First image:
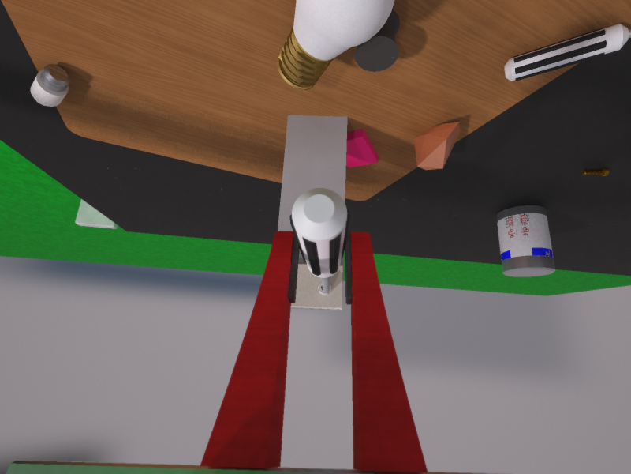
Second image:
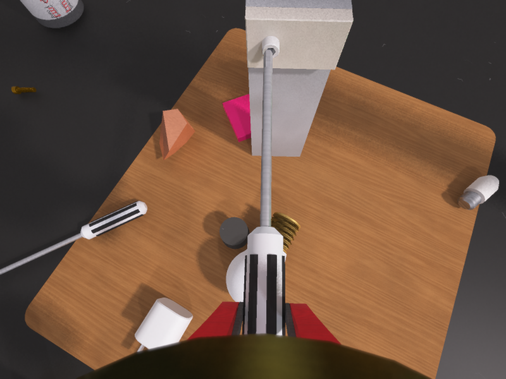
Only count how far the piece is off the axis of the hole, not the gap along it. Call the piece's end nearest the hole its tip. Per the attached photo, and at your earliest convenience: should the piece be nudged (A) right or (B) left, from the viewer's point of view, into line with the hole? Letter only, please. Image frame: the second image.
A

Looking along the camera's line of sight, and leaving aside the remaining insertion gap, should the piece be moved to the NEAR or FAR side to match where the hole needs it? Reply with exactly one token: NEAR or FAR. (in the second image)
FAR

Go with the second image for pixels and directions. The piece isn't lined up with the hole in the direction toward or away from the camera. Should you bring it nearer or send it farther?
Farther
